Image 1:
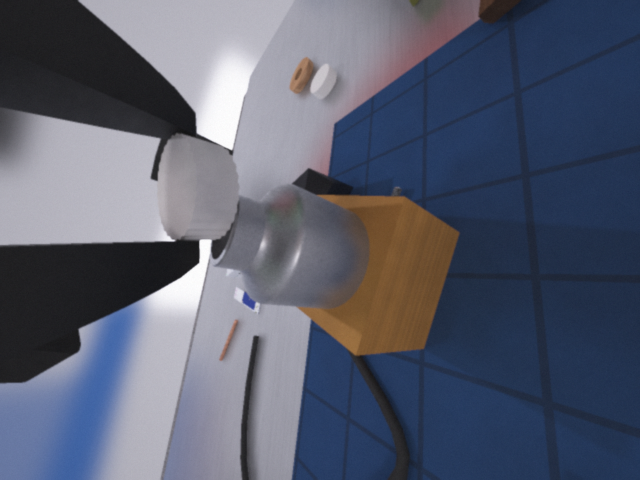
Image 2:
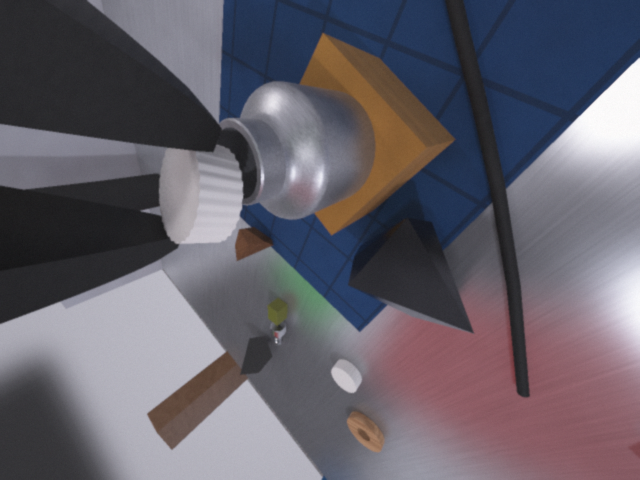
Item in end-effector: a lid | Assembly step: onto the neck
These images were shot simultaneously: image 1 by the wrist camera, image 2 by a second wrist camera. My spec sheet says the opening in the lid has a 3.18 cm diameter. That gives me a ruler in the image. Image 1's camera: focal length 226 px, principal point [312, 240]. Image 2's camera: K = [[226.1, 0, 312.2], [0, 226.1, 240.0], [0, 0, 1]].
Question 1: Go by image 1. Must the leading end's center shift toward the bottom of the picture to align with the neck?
yes

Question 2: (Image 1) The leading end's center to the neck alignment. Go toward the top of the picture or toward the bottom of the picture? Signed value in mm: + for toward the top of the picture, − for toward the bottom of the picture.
-12.1

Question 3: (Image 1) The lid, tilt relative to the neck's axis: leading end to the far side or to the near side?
far side

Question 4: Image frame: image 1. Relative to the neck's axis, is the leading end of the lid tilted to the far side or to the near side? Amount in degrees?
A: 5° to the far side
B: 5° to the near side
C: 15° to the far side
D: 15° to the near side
C

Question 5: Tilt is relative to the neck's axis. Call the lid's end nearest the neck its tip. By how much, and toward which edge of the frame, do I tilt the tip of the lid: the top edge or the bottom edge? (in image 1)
12° toward the bottom edge

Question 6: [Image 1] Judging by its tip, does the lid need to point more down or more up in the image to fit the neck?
down

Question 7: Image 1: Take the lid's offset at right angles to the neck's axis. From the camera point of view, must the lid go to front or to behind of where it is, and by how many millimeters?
To front, 2.4 mm

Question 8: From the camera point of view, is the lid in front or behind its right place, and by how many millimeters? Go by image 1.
Behind, 2.4 mm

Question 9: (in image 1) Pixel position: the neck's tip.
[222, 228]

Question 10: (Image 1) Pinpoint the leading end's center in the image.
[213, 193]

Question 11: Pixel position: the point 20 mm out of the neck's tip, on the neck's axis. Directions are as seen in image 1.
[162, 213]

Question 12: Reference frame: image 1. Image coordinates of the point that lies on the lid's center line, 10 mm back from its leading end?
[185, 190]

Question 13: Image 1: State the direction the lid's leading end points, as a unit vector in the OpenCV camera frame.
[0.64, -0.03, 0.76]

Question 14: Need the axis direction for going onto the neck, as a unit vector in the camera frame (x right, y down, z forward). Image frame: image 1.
[0.77, 0.23, 0.59]

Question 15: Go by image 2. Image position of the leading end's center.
[216, 195]

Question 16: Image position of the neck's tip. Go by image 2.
[235, 165]

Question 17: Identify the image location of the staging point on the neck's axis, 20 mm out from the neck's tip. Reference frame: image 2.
[177, 174]

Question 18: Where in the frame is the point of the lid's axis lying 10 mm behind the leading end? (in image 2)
[188, 191]

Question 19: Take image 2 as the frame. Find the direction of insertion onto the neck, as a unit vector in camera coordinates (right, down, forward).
[0.63, -0.36, 0.69]

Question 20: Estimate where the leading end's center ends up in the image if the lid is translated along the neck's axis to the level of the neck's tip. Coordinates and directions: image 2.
[230, 192]

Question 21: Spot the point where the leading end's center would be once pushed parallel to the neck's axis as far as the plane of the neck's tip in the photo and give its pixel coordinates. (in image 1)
[229, 199]
